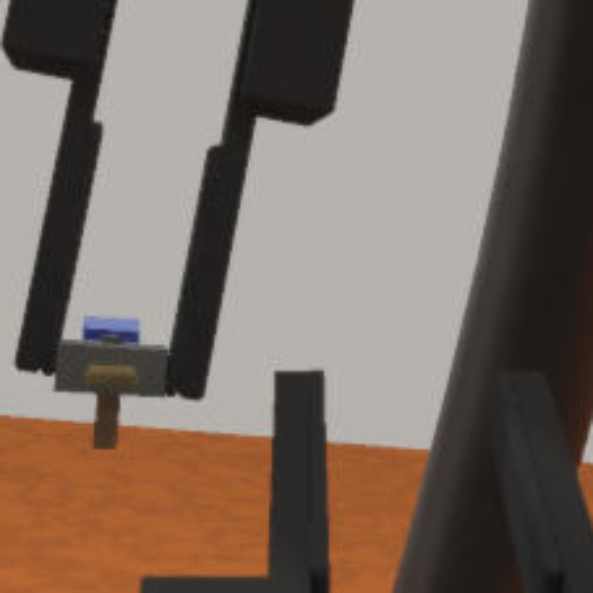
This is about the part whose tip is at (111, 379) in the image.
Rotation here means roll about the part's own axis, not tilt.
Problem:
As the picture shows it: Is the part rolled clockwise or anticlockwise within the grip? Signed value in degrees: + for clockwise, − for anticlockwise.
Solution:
-6

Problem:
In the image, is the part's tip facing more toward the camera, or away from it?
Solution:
toward
